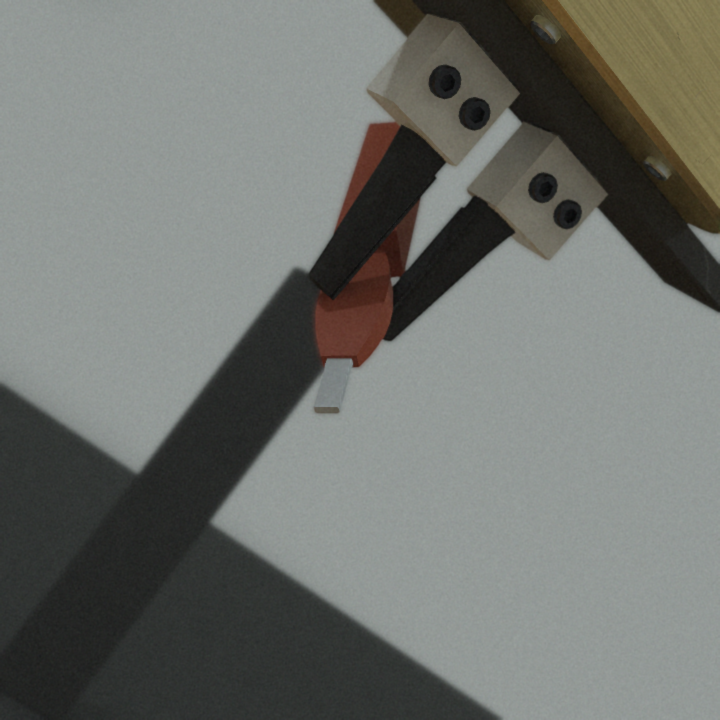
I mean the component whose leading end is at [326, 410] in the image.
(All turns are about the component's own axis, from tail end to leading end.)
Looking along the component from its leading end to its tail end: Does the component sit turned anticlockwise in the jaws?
No
